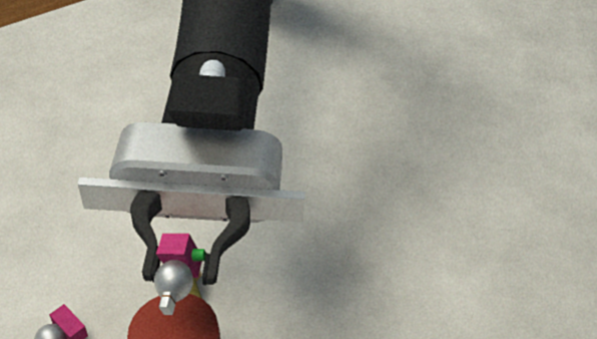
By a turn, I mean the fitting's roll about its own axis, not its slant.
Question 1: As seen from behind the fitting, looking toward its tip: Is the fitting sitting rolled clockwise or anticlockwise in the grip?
clockwise

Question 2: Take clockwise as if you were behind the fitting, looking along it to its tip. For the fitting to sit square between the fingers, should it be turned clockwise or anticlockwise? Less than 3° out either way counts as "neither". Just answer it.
anticlockwise

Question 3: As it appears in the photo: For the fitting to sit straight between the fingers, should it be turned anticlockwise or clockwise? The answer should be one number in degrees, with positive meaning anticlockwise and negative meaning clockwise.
-13
